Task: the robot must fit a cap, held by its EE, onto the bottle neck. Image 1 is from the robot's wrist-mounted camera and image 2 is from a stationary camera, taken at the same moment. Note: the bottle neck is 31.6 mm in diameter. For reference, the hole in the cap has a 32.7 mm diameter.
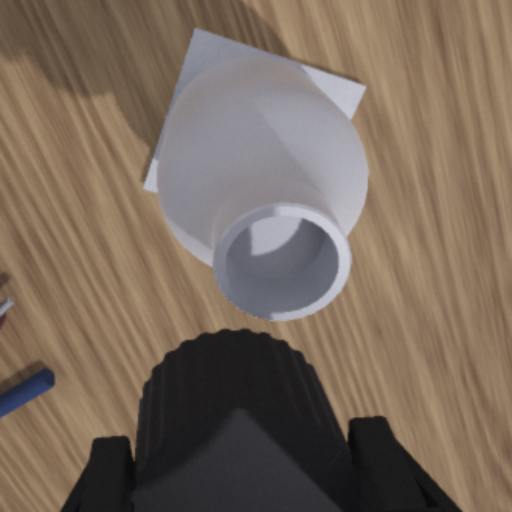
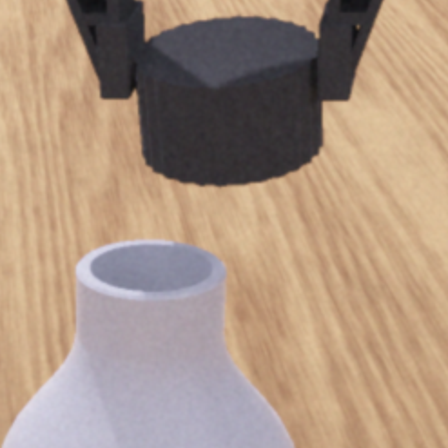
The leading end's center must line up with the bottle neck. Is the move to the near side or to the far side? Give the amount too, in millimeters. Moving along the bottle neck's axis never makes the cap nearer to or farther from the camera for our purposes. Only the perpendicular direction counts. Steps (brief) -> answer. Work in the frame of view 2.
View 2: leading end at [232, 146], bottle neck at [151, 267]
View 1: leading end at [231, 409], bottle neck at [281, 266]
Let g be the gap along the axis, d the offset away from view 2's camera, and s the offset to the right in view 2
s ≈ 16.5 mm
In view 2 it looks 25.6 mm out along the axis: 0.92 g + 0.39 d - 0.01 s = 25.6
In view 1 it looks 26.2 mm out along the axis: 0.56 g + 0.83 d - 0.04 s = 26.2
Solving: g = 20.0 mm, d = 18.9 mm
Answer: 18.9 mm to the near side
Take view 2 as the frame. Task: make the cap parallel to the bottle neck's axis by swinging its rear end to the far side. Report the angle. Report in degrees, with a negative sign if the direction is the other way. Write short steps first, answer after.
Leading end at [232, 146]
20 mm back along its center line: [227, 57]
If it were straight, that would be at [235, 53]
The difference has a component of 2.7 px to the near side
At about 1.37 px/mm, that's 2.7 / 1.37 = 2.0 mm
Its rear end leans asin(2.0 / 20) = 6° that way, so its leading end points to the far side
Answer: 6
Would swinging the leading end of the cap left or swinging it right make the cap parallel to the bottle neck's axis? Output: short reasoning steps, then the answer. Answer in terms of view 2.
Leading end at [232, 146]
20 mm back along its center line: [227, 57]
If it were straight, that would be at [235, 53]
The difference has a component of 8.9 px left
At about 4.86 px/mm, that's 8.9 / 4.86 = 1.8 mm
Its rear end leans asin(1.8 / 20) = 5° that way, so its leading end points right
Answer: Left
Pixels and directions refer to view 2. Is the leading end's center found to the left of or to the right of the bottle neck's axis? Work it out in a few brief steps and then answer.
Leading end at [232, 146], bottle neck at [151, 267]
Gap along the axis ≈ 20.0 mm
Pushed straight on, it lands at [229, 234]
Its miss has a component of 77.1 px right
Scale that way ≈ 4.68 px/mm
Offset = 77.1 / 4.68 = 16.5 mm
Answer: Right
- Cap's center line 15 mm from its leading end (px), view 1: [241, 471]
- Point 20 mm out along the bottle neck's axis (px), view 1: [296, 324]
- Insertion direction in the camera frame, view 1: [0.04, -0.36, 0.93]
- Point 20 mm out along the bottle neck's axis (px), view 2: [152, 176]
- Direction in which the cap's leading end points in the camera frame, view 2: [0.10, 0.81, 0.57]
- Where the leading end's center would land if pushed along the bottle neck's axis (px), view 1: [228, 342]
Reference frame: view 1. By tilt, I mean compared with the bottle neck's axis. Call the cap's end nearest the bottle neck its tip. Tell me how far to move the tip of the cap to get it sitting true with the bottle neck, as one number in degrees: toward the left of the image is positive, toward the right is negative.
-5°
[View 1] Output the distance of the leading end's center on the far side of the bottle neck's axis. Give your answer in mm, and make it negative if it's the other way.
20.1
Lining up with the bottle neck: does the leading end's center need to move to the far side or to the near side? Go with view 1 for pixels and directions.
Near side
